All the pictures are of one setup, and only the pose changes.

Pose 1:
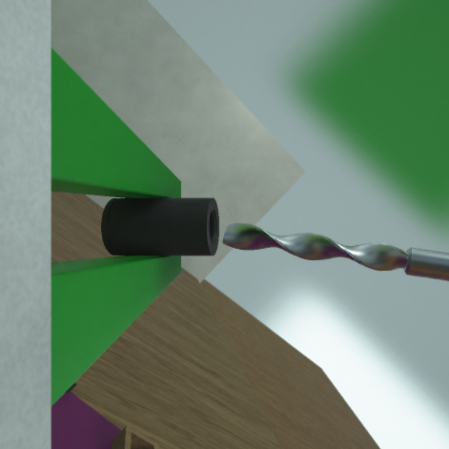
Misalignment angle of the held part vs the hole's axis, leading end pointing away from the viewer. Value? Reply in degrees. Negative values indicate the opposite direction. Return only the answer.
2

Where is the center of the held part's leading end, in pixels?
(226, 233)

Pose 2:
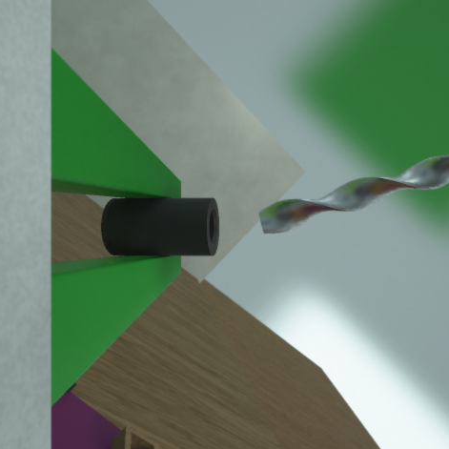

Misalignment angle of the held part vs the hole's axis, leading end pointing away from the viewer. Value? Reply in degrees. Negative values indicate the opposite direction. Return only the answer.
-4

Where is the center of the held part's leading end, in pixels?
(261, 222)

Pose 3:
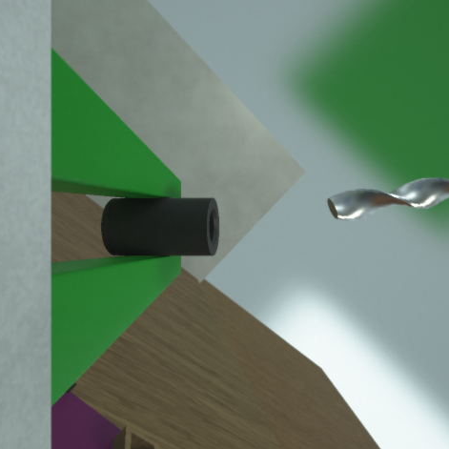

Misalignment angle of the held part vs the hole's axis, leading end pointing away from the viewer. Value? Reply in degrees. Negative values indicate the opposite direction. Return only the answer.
-16

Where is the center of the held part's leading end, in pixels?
(332, 208)

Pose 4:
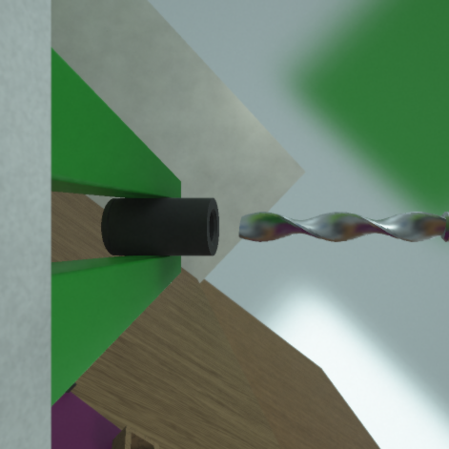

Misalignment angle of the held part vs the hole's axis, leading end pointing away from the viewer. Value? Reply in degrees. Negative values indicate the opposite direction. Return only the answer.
0

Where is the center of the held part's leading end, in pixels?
(240, 226)

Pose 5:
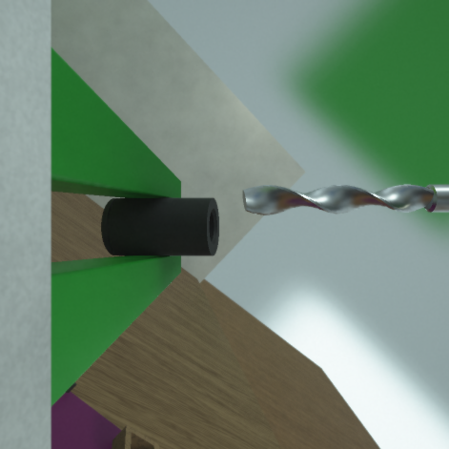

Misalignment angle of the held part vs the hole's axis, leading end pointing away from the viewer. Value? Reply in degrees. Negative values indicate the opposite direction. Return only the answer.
-17

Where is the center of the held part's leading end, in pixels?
(244, 200)
